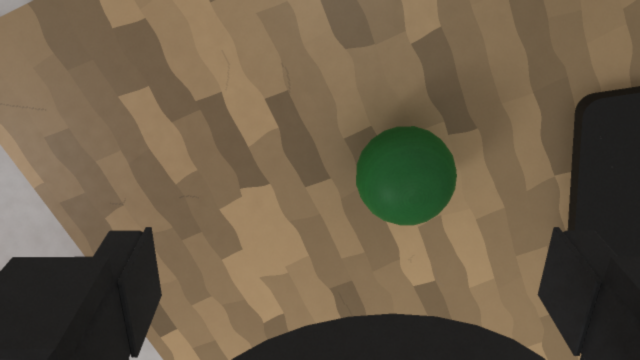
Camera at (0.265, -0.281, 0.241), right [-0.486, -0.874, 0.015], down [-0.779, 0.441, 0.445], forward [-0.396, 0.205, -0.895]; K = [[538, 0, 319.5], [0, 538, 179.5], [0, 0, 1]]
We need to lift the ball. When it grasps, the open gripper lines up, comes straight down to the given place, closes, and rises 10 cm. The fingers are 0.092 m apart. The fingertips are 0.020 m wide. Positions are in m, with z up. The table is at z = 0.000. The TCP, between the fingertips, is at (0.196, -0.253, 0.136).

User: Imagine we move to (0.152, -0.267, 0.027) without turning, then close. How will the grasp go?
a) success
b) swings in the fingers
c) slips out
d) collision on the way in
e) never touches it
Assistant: a
